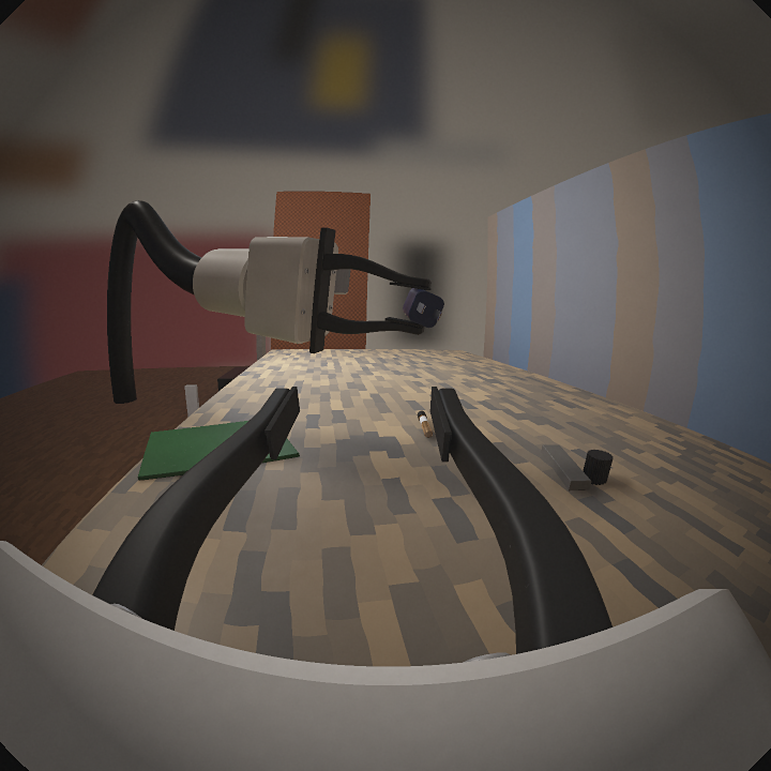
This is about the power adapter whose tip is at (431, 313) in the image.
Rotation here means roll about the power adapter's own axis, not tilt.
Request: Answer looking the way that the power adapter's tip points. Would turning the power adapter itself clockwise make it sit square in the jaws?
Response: Yes
